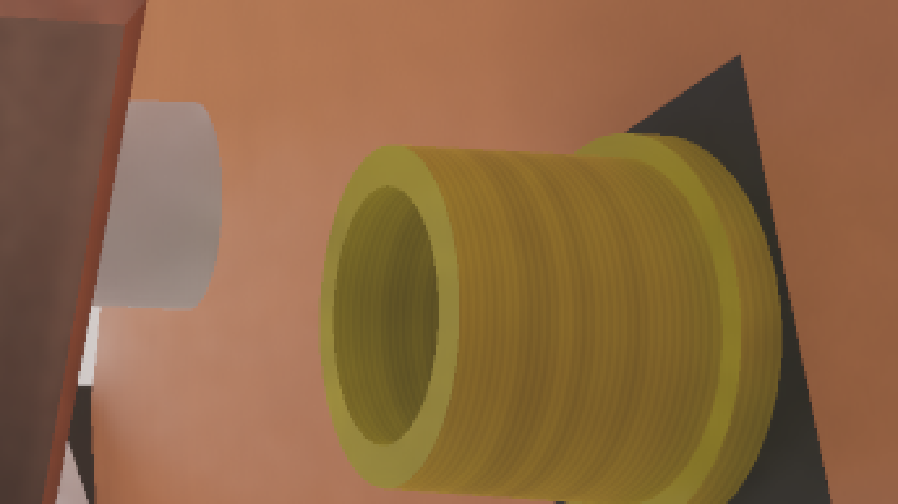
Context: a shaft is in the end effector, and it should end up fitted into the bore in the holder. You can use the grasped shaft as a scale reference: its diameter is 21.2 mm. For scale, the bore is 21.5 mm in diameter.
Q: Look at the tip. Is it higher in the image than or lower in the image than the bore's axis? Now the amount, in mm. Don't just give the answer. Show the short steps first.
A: Tip at (188, 205), bore at (380, 314)
Gap along the axis ≈ 10.0 mm
Pushed straight in, it lands at (288, 211)
Its miss has a component of 95.9 px up in the image
Scale that way ≈ 10.81 px/mm
Offset = 95.9 / 10.81 = 8.9 mm
Final answer: higher, 8.9 mm

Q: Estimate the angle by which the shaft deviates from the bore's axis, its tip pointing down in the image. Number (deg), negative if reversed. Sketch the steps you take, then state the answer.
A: Tip at (188, 205)
10 mm back along its center line: (90, 202)
If it were straight, that would be at (90, 199)
The difference has a component of 2.5 px down in the image
At about 9.73 px/mm, that's 2.5 / 9.73 = 0.3 mm
Its back end leans asin(0.3 / 10) = 2° that way, so its tip points up in the image
Final answer: -2

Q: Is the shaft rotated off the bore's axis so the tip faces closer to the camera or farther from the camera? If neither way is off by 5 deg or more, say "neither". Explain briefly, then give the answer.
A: If it were straight, the shaft would be seen about 76° from end-on
It's seen about 74° from end-on
Its back end leans 76 - 74 = 2° closer to the camera, so its tip points farther from the camera
Final answer: neither

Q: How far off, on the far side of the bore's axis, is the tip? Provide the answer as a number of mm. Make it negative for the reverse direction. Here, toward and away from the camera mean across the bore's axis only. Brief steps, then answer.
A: Tip at (188, 205), bore at (380, 314)
Gap along the axis ≈ 10.0 mm
Pushed straight in, it lands at (288, 211)
Its miss has a component of 96.0 px farther from the camera
Scale that way ≈ 3.95 px/mm
Offset = 96.0 / 3.95 = 24.3 mm
Final answer: 24.3
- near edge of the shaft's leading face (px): (222, 204)
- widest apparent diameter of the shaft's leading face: 207 px
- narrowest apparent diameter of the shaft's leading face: 62 px
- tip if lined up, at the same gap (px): (258, 306)
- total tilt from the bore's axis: 3 deg
